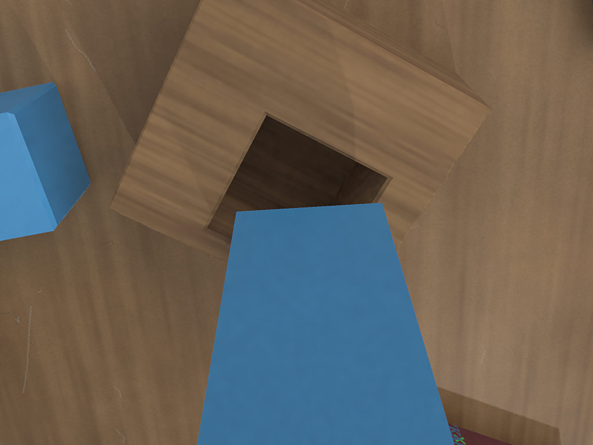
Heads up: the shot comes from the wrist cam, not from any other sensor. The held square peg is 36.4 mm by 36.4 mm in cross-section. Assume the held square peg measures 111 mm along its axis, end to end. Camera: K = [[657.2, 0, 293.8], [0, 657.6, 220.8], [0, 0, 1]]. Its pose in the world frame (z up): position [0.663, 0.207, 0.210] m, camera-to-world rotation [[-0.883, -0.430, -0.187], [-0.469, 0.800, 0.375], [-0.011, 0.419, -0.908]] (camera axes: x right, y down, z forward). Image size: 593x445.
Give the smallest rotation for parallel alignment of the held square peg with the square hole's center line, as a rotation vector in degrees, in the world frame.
[1, 2, 0]

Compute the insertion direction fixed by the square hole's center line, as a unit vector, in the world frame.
[0.00, 0.00, -1.00]

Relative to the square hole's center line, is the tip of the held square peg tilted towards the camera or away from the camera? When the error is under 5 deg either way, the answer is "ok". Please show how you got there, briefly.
If it were straight, the held square peg would be seen about 29° from end-on
It's seen about 31° from end-on
Its tail end leans 31 - 29 = 2° away from the camera, so its tip points towards the camera
=> ok

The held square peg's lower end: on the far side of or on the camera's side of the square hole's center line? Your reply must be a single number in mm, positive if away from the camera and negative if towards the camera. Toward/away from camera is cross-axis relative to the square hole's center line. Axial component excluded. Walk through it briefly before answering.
Tip at (312, 267), square hole at (295, 204)
Gap along the axis ≈ 14.2 mm
Pushed straight in, it lands at (311, 243)
Its miss has a component of 38.9 px away from the camera
Scale that way ≈ 3.25 px/mm
Offset = 38.9 / 3.25 = 12.0 mm
=> 12.0

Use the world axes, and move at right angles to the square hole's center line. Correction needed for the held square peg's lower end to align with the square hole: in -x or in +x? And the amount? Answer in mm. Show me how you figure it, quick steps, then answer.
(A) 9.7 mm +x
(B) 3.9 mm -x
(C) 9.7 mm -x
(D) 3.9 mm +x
Move right ≈ -4.5 mm, along [-0.88, -0.48, 0.00]
Move away from the camera ≈ -12.0 mm, along [-0.48, 0.88, 0.00]
x: -4.5 × -0.88 + -12.0 × -0.48 = 9.7 mm
=> A

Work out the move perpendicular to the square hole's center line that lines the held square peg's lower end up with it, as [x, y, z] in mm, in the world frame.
[9.7, -8.4, 0.0]

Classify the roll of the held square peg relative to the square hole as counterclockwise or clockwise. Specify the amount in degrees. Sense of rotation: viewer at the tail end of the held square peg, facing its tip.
32 deg counterclockwise

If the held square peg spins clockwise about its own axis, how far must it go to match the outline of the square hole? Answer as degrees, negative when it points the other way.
32

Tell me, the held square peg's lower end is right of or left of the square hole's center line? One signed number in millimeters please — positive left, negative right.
-4.5

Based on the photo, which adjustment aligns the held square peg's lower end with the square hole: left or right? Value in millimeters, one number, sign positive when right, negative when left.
-4.5
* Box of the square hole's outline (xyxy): [206, 116, 388, 283]
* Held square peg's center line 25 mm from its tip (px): (316, 323)
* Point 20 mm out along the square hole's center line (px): (294, 236)
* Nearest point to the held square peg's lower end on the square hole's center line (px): (295, 226)
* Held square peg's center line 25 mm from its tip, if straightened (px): (314, 320)
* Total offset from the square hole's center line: 12.8 mm
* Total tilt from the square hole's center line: 2 deg
